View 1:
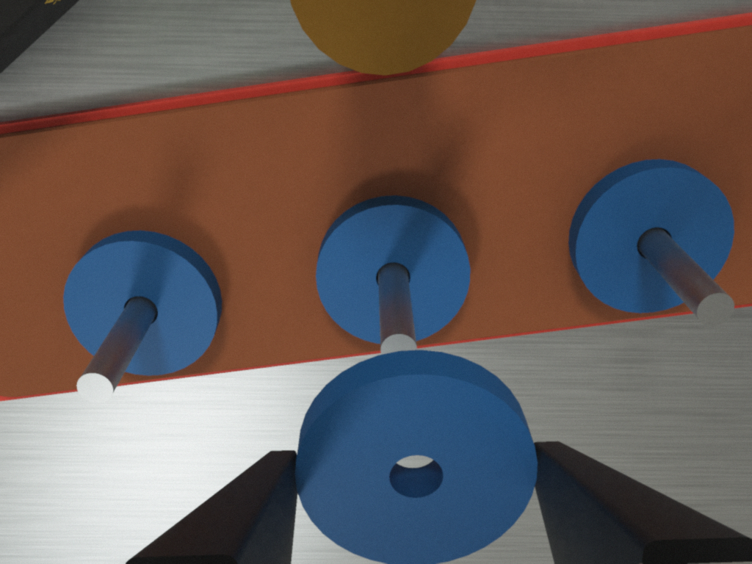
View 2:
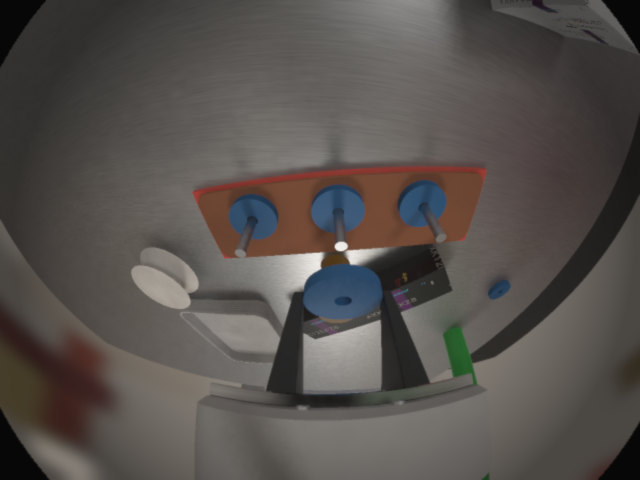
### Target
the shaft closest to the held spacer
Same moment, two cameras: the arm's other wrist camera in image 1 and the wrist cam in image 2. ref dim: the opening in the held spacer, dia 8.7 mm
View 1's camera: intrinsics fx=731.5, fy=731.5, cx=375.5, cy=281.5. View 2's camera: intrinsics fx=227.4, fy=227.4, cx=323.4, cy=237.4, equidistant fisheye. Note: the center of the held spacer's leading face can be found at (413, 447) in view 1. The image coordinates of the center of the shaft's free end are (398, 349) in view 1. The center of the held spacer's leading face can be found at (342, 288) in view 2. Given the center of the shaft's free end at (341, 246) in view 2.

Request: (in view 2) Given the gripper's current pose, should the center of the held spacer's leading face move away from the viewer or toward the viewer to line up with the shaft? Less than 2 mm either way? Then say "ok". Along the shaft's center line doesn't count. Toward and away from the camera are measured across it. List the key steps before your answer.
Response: View 2: leading end at (342, 288), shaft at (341, 246)
View 1: leading end at (413, 447), shaft at (398, 349)
Let g be the gap along the axis, d the offset away from view 2's camera, and s the offset to the right in view 2
s ≈ -1.2 mm
In view 2 it looks 21.7 mm out along the axis: 0.7 g + 0.72 d = 21.7
In view 1 it looks 16.8 mm out along the axis: 0.51 g - 0.86 d + 0.06 s = 16.8
Solving: g = 31.8 mm, d = -0.8 mm
Answer: ok
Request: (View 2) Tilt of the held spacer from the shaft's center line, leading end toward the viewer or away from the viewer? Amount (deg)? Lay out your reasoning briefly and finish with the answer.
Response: Leading end at (342, 288)
10 mm back along its center line: (343, 305)
If it were straight, that would be at (343, 305)
The difference has a component of 0.0 px toward the viewer
At about 1.05 px/mm, that's 0.0 / 1.05 = 0.0 mm
Its rear end leans asin(0.0 / 10) = 0° that way
Answer: 0 degrees
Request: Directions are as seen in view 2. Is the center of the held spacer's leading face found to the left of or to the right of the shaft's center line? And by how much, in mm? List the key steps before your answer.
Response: Leading end at (342, 288), shaft at (341, 246)
Gap along the axis ≈ 31.8 mm
Pushed straight on, it lands at (339, 245)
Its miss has a component of 1.9 px to the left
Scale that way ≈ 1.65 px/mm
Offset = 1.9 / 1.65 = 1.2 mm
Answer: 1.2 mm left
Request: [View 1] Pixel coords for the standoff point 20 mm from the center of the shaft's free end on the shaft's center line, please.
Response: (403, 405)
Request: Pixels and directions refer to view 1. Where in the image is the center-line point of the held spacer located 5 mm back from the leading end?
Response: (415, 467)
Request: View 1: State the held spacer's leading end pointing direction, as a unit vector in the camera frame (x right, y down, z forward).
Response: [-0.01, -0.43, 0.90]
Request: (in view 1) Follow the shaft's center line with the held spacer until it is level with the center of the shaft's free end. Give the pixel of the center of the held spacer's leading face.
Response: (404, 351)
